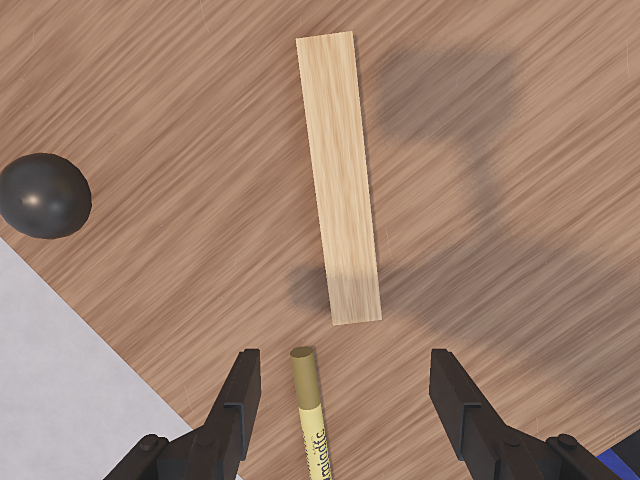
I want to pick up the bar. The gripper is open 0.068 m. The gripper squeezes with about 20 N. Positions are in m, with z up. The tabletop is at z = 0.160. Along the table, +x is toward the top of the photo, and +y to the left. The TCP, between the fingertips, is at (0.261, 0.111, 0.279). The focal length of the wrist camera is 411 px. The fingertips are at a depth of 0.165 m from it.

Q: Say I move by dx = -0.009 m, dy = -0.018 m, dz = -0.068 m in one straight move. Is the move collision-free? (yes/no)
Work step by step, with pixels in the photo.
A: Path of the gripper's tip: (345, 371) to (369, 324)
Height above the table: 0.119 m to 0.051 m
Nothing is in the way.
Answer: yes

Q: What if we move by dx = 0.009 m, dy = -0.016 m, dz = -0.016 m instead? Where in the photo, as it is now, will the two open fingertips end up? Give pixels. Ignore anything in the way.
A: (301, 335) and (458, 335)

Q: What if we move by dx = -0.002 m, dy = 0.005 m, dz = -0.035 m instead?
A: (261, 338) and (401, 338)
